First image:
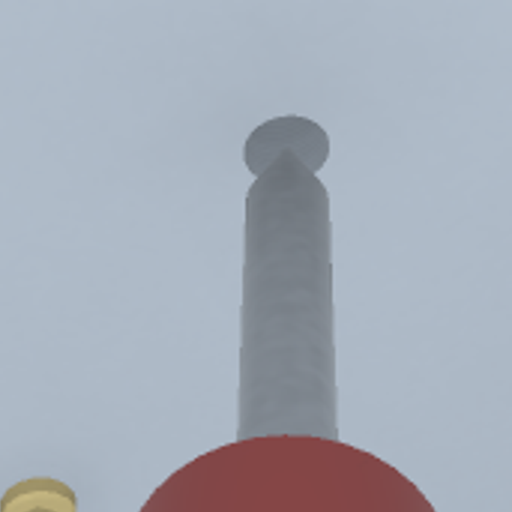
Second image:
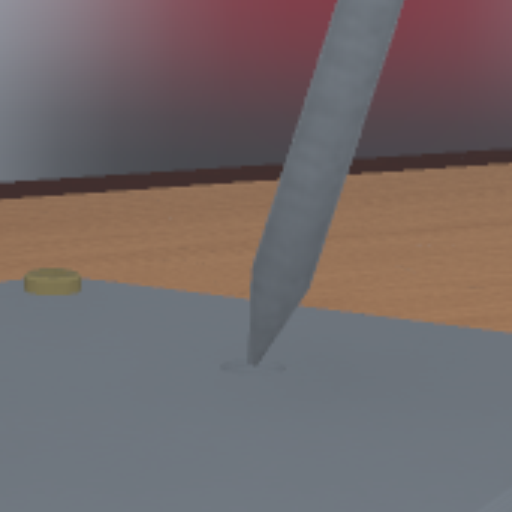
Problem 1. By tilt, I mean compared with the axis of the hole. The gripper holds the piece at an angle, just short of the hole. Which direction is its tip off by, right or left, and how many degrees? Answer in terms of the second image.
Left, 16.5 degrees
